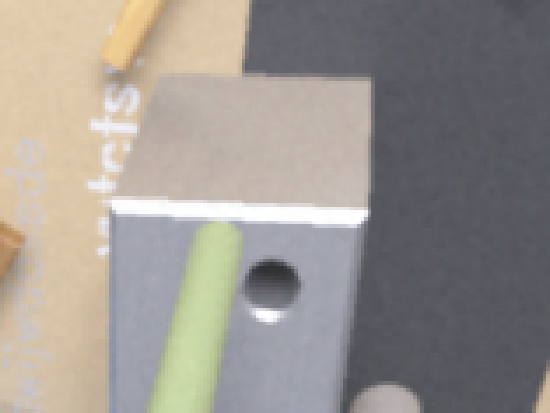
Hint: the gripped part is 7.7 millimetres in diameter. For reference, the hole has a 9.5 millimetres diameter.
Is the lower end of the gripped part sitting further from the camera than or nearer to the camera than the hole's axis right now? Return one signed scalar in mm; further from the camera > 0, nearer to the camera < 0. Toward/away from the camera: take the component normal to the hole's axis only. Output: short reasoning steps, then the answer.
Leading end at [224, 217], hole at [271, 288]
Gap along the axis ≈ 8.9 mm
Pushed straight in, it lands at [230, 194]
Its miss has a component of 87.5 px nearer to the camera
Scale that way ≈ 5.87 px/mm
Offset = 87.5 / 5.87 = 14.9 mm
Final answer: -14.9
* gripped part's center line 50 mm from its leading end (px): [187, 379]
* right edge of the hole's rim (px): [299, 293]
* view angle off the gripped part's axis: 23°
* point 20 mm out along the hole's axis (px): [262, 346]
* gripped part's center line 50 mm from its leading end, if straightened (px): [186, 379]
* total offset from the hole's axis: 17.7 mm
